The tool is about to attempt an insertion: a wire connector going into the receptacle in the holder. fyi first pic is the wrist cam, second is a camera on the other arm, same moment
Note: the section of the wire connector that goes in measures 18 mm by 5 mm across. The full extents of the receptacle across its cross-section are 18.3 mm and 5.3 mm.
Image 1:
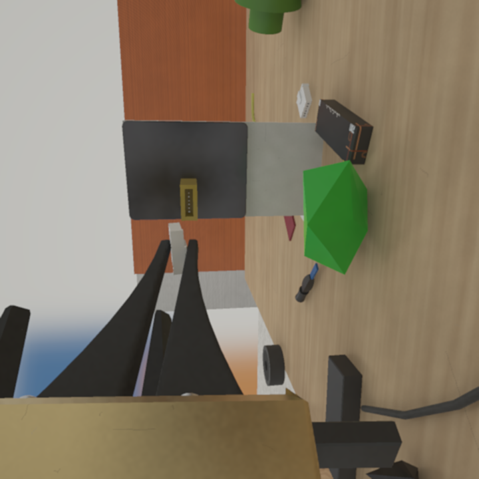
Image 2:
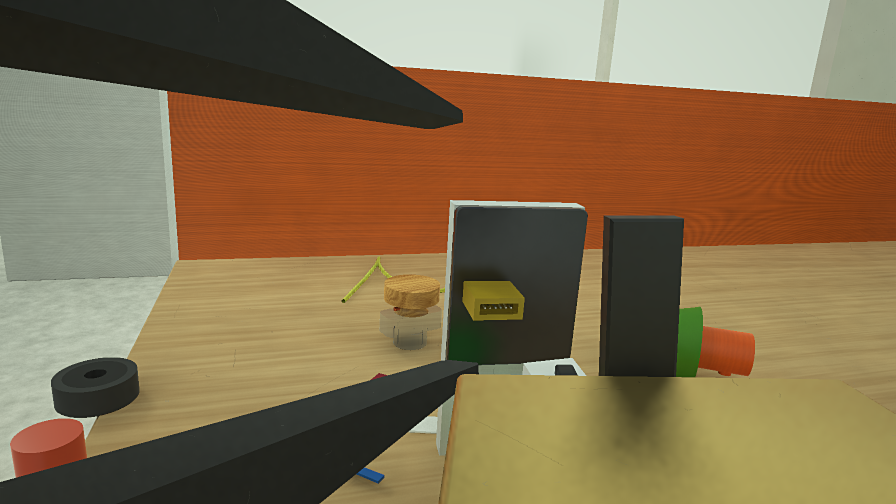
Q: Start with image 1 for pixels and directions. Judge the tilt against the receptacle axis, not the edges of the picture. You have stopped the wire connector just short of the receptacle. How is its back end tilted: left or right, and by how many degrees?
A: Right, 6°

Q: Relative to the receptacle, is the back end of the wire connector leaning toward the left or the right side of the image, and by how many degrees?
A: Toward the right side, 6 degrees

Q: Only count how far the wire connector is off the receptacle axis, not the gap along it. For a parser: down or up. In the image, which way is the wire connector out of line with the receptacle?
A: down

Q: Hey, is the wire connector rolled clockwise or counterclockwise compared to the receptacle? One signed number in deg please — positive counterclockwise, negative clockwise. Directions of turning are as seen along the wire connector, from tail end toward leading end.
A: 2

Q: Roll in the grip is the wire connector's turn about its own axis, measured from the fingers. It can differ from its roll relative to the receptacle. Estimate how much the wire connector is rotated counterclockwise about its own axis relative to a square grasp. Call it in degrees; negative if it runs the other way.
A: 1

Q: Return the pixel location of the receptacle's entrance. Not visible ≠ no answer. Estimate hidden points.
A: x=189, y=203

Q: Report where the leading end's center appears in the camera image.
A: x=175, y=241

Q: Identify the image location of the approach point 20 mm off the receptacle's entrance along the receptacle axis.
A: x=188, y=210

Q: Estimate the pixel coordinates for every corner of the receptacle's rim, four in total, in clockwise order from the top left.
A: x=184, y=189, x=192, y=189, x=193, y=216, x=185, y=216

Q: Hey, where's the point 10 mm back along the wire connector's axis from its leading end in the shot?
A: x=176, y=247

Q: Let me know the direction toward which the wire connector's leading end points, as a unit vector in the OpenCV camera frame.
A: [-0.23, -0.26, 0.94]

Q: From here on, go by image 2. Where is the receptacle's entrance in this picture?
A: x=499, y=309

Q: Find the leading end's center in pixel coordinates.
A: x=547, y=366

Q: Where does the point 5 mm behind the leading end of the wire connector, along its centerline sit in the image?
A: x=552, y=374

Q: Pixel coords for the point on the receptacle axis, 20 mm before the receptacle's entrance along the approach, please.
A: x=511, y=326

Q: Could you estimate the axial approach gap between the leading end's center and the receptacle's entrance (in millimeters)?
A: 69.2

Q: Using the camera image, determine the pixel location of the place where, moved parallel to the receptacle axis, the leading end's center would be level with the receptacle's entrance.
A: x=495, y=296

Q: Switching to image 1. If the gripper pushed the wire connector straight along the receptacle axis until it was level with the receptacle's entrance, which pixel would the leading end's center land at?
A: x=179, y=206

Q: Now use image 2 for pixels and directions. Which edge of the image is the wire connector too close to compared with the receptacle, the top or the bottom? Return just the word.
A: top
